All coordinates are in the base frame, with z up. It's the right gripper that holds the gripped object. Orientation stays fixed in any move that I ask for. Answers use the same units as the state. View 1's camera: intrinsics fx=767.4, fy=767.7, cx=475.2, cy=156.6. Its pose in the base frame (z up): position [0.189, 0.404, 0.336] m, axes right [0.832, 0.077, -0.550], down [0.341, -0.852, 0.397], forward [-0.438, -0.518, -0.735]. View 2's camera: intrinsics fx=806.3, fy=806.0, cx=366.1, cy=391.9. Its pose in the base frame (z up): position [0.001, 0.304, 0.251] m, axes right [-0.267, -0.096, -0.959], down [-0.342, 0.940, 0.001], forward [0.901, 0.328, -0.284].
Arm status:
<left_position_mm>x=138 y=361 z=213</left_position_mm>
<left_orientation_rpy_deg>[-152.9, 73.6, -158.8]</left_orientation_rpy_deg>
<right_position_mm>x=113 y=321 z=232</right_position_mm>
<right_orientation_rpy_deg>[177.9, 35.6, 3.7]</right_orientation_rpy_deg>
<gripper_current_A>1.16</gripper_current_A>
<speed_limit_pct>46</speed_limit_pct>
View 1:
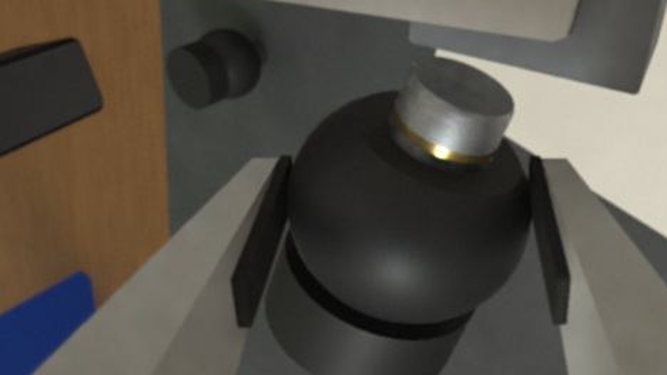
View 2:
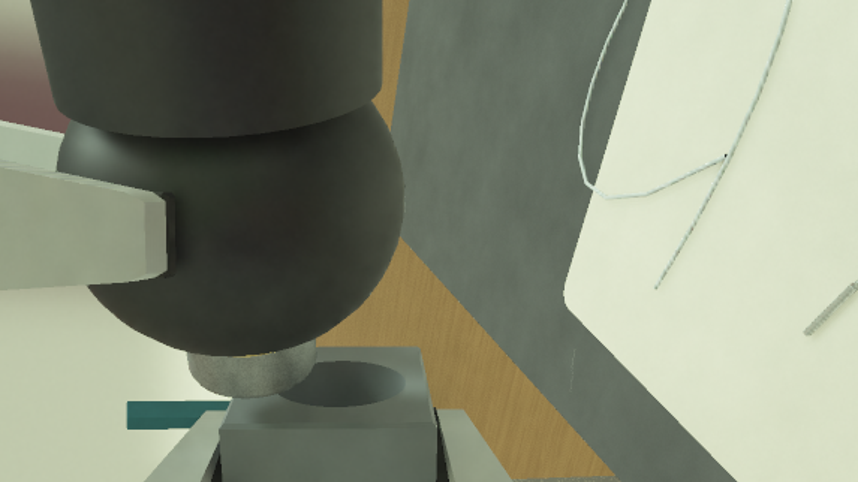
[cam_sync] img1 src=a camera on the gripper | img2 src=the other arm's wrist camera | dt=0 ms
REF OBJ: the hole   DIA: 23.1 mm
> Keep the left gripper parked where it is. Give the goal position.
x=138 y=361 z=213
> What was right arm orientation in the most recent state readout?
[177.9, 35.6, 3.7]
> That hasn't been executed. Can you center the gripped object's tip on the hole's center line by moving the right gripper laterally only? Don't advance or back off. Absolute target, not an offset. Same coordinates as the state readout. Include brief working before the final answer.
Now at x=113 y=321 z=232
Move by x=5 y=-2 z=-15
x: 113 + 5 = 118
y: 321 - 2 = 319
z: 232 - 15 = 217
Final answer: x=118 y=319 z=217
